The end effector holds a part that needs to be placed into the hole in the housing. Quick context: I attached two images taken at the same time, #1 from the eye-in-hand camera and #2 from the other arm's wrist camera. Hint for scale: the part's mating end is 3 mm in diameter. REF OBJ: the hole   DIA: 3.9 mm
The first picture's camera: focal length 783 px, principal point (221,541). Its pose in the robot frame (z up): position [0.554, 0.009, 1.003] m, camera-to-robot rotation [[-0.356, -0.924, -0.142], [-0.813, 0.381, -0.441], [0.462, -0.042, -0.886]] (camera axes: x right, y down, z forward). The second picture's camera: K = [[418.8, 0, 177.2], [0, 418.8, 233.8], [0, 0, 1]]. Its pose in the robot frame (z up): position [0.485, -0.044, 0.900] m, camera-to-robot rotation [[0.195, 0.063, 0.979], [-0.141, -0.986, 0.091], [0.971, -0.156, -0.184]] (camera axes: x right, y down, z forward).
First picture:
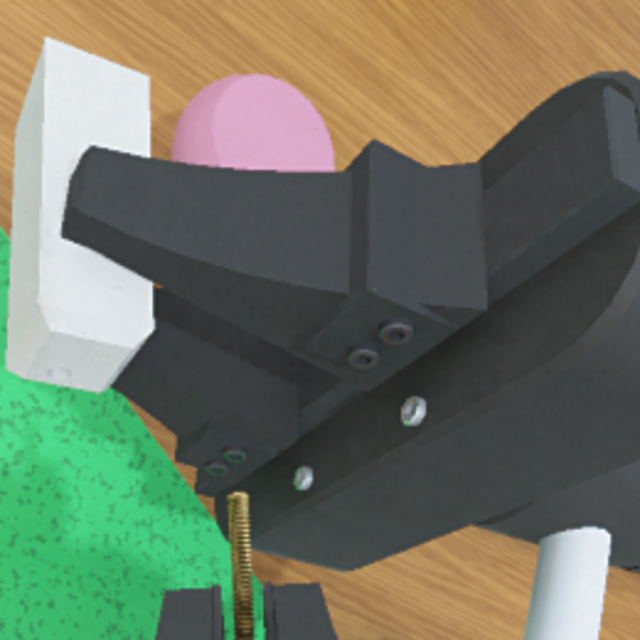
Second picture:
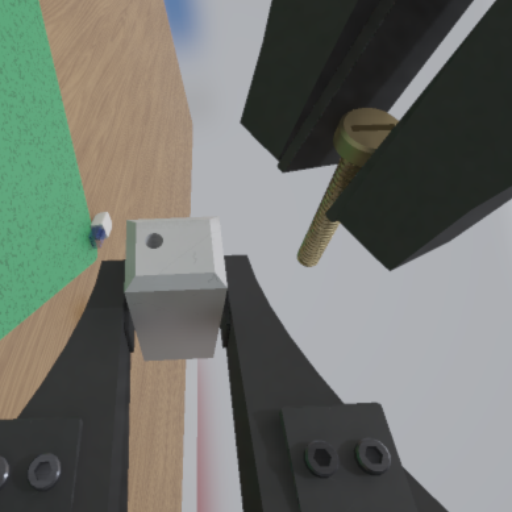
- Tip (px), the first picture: (237,496)
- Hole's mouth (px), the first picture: (59,373)
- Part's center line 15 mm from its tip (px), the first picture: (242,600)
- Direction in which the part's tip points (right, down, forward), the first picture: [-0.04, -0.96, 0.28]
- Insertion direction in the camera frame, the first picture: [-0.04, -0.96, 0.28]
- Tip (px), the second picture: (307,258)
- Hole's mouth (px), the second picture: (154,240)
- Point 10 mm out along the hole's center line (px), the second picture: (150,213)
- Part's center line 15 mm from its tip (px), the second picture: (343,186)
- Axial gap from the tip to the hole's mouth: 25.9 mm
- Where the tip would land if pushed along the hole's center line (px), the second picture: (272,326)
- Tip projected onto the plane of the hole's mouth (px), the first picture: (229,333)
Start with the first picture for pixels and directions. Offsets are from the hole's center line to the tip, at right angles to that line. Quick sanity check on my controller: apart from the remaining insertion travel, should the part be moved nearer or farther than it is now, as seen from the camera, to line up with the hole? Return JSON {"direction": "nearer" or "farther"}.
{"direction": "farther"}
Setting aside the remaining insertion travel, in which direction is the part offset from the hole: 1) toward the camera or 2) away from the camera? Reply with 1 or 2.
1
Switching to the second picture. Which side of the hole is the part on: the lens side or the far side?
the lens side
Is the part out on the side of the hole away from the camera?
No
